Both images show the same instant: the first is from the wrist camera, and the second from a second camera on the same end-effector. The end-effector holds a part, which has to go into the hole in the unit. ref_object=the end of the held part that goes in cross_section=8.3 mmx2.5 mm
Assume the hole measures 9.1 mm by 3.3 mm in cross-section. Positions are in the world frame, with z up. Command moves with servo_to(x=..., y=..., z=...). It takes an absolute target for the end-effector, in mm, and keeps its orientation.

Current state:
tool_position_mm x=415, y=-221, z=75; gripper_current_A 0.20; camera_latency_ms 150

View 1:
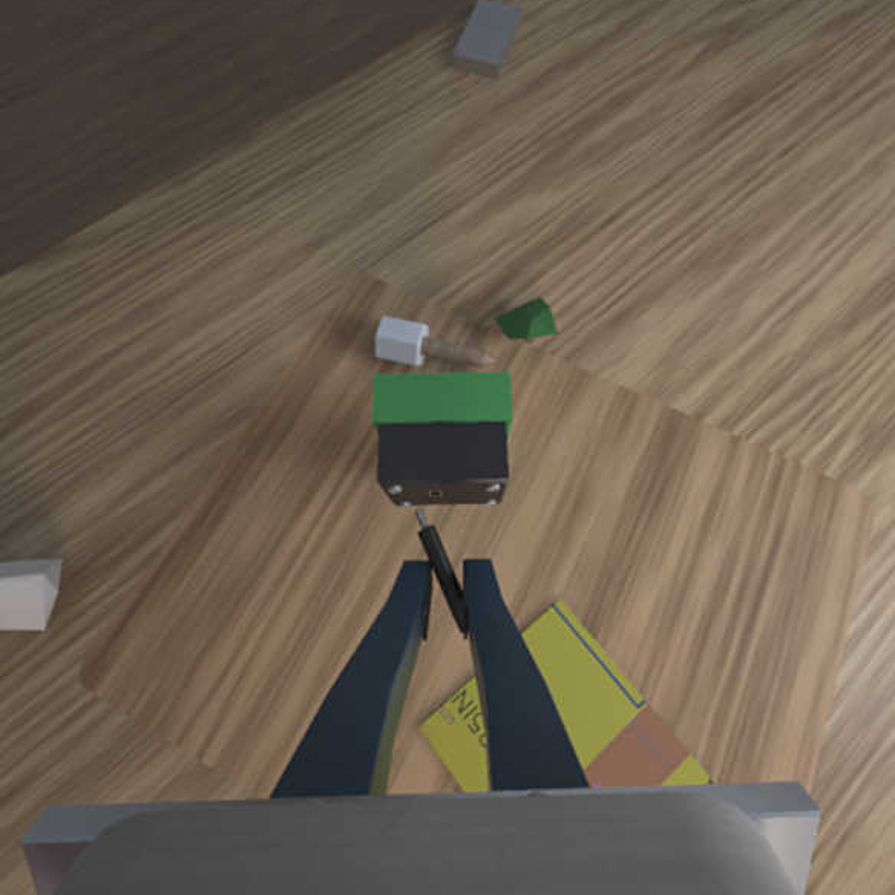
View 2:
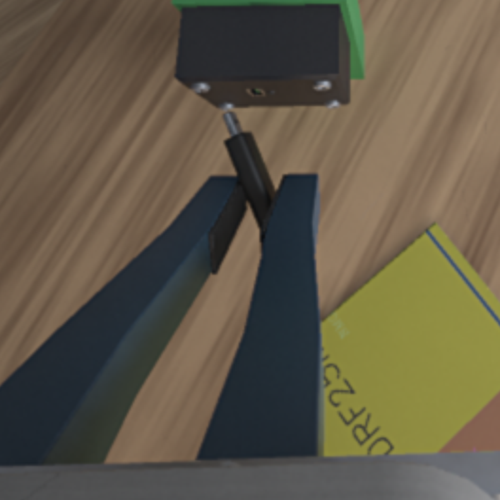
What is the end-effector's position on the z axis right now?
75
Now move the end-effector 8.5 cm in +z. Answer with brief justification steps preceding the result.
Now at x=415, y=-221, z=75
Move by x=0, y=0, z=85
x: 415 + 0 = 415
y: -221 + 0 = -221
z: 75 + 85 = 160
Answer: servo_to(x=415, y=-221, z=160)
